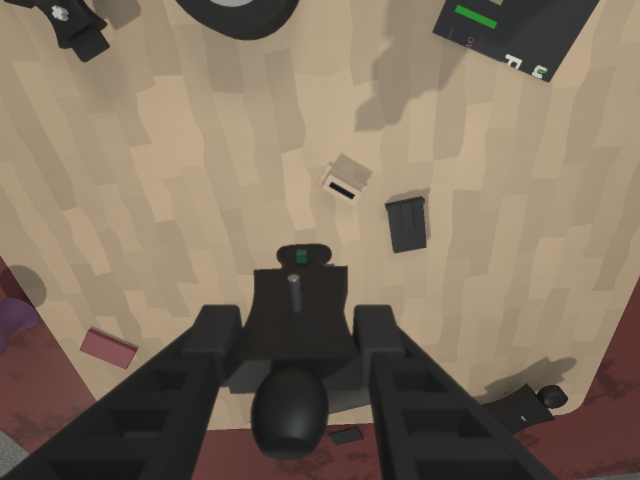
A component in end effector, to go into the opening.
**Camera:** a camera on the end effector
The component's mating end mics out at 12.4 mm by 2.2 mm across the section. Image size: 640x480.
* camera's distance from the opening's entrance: 14.3 cm
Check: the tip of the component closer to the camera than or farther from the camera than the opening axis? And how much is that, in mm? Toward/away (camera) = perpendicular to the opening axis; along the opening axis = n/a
11.0 mm farther
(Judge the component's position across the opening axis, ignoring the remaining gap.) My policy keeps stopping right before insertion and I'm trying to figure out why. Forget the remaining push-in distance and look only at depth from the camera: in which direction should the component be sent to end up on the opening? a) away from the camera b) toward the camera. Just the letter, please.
b
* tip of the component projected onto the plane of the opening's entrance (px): (309, 212)
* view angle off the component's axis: 29°
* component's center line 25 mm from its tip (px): (301, 285)
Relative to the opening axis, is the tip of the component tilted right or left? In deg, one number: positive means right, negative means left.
-1
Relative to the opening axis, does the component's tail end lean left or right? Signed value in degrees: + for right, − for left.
1
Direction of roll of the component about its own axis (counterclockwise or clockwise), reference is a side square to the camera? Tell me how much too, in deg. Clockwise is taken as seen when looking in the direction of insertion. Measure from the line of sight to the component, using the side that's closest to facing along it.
9° counterclockwise
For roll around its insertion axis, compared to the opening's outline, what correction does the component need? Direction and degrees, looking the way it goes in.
Clockwise 33°
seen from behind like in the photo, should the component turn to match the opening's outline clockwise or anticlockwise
clockwise
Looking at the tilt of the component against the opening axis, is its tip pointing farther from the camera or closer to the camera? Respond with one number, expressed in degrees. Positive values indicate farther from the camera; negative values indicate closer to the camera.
-1
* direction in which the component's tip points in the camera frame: [0.00, -0.47, 0.88]
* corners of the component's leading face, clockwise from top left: (289, 244), (320, 243), (320, 248), (289, 249)
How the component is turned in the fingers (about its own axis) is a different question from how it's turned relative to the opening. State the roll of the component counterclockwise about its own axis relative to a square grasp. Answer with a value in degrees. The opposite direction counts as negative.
3
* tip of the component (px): (304, 246)
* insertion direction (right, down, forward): [0.02, -0.46, 0.89]
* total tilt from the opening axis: 1°
